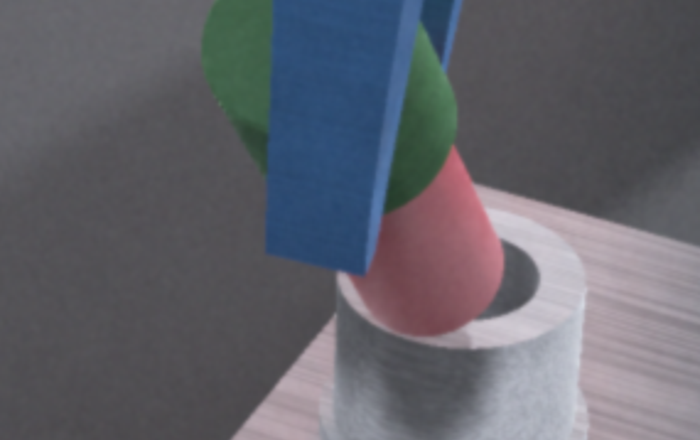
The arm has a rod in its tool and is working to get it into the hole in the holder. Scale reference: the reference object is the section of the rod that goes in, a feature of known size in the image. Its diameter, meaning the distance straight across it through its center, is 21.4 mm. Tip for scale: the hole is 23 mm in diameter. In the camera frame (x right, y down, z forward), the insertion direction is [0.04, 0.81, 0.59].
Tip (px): [429, 268]
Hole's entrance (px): [461, 275]
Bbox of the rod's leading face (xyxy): [356, 200, 503, 336]
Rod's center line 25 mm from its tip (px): [392, 198]
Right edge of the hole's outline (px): [540, 279]
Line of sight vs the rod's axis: 26 deg
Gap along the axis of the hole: 7.3 mm
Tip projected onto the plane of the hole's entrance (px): [427, 309]
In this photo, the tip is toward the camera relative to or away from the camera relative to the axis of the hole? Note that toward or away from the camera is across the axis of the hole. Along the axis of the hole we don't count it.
Toward
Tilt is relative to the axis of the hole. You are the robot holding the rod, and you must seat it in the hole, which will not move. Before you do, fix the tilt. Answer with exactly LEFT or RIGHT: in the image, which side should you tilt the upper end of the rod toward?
RIGHT
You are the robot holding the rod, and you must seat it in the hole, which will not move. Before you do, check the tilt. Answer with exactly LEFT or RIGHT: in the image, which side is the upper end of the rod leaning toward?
LEFT
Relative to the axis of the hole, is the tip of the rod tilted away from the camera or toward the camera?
Away
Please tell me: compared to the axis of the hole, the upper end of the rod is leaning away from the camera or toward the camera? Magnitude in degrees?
Toward, 32 deg
